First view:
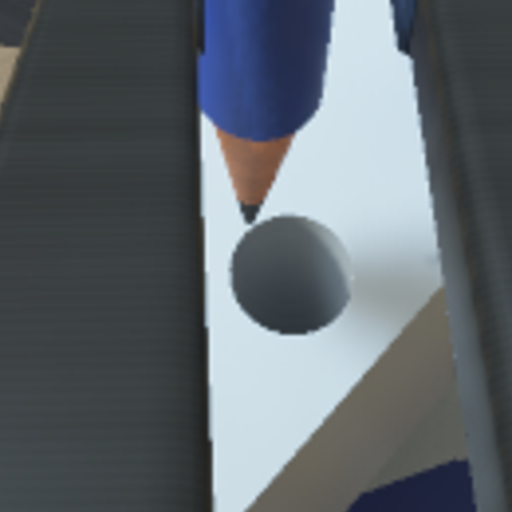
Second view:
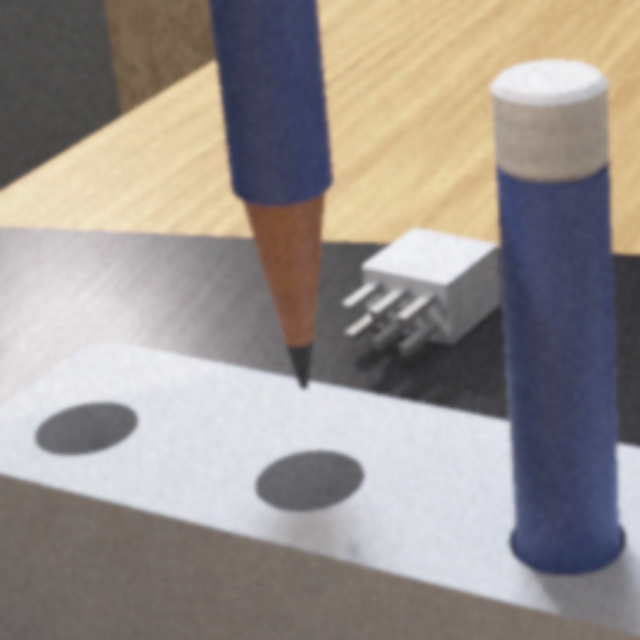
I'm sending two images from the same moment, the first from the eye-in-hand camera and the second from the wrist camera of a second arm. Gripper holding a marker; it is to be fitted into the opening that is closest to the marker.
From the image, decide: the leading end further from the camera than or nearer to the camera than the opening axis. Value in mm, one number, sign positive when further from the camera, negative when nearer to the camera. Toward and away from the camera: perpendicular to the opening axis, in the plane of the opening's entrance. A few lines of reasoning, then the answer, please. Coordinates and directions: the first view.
The first view: leading end at [249, 219], opening at [291, 273]
The second view: leading end at [304, 387], opening at [309, 479]
Let g be the gap along the axis, d the offset away from the first view's camera, and s the offset to the right in the first view
s ≈ -5.1 mm
In the first view it looks 5.6 mm out along the axis: 0.4 g + 0.91 d + 0.03 s = 5.6
In the second view it looks 12.6 mm out along the axis: 0.84 g + 0.06 d - 0.54 s = 12.6
Solving: g = 11.6 mm, d = 1.2 mm
Final answer: 1.2
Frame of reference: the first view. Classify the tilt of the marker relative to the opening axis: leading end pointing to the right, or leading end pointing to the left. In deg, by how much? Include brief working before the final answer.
Leading end at [249, 219]
30 mm back along its center line: [258, 86]
If it were straight, that would be at [247, 86]
The difference has a component of 10.6 px to the right
At about 9.78 px/mm, that's 10.6 / 9.78 = 1.1 mm
Its top leans asin(1.1 / 30) = 2° that way, so its leading end points to the left
Final answer: left, 2°
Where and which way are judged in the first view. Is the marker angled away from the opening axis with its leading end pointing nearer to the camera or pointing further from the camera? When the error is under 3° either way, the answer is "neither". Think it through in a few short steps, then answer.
Leading end at [249, 219]
30 mm back along its center line: [258, 86]
If it were straight, that would be at [247, 86]
The difference has a component of 0.2 px further from the camera
At about 8.62 px/mm, that's 0.2 / 8.62 = 0.0 mm
Its top leans asin(0.0 / 30) = 0° that way
Final answer: neither
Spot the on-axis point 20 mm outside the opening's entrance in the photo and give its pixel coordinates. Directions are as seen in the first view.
[293, 197]
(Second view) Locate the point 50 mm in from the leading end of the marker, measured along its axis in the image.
[268, 45]
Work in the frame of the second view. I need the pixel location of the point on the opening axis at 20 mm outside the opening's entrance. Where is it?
[295, 351]
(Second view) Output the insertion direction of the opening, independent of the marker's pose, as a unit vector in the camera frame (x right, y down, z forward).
[0.05, 0.93, 0.38]
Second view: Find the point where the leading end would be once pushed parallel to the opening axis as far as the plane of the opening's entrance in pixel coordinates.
[312, 459]
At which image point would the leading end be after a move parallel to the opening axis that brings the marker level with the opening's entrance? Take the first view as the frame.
[249, 262]
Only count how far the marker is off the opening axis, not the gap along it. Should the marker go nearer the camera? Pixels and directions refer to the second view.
Yes
